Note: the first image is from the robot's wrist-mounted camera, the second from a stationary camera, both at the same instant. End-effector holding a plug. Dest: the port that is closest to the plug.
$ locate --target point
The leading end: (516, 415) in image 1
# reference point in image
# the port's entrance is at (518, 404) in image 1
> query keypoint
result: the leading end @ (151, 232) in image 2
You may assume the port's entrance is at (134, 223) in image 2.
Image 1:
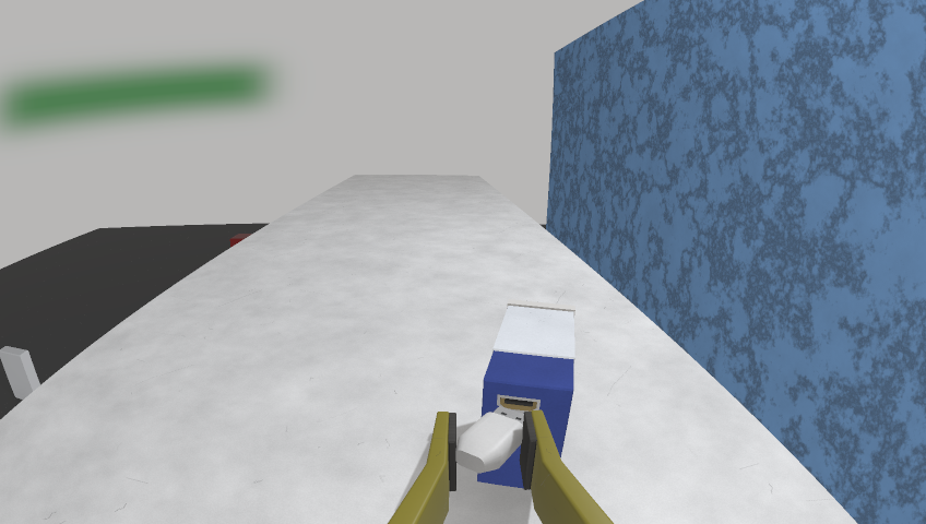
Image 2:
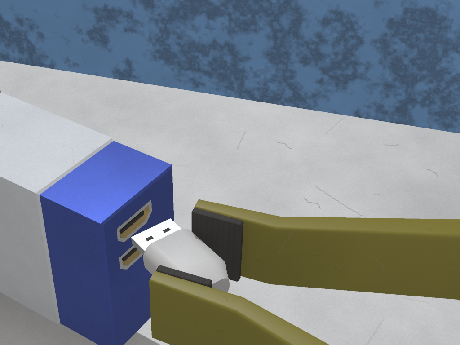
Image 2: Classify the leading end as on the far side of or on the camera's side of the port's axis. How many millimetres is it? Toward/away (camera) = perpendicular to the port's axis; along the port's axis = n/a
Far side, 0.6 mm
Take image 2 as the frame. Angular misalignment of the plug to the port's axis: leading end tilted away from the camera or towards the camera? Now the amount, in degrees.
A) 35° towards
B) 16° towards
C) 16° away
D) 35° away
C
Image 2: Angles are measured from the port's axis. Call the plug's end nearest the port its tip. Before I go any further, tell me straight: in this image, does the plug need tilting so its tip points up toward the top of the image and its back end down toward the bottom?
No
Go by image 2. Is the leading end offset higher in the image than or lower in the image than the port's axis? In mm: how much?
Lower, 0.6 mm
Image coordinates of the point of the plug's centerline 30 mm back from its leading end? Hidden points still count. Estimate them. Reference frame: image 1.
(473, 457)
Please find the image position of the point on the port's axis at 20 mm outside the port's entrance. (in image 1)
(511, 436)
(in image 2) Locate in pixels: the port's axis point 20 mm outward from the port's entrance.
(188, 247)
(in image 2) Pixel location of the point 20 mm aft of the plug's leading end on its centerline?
(187, 268)
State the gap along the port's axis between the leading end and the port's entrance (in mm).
6.2 mm
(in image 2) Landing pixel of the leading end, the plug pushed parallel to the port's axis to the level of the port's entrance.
(135, 225)
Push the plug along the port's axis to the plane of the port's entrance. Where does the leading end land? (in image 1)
(517, 406)
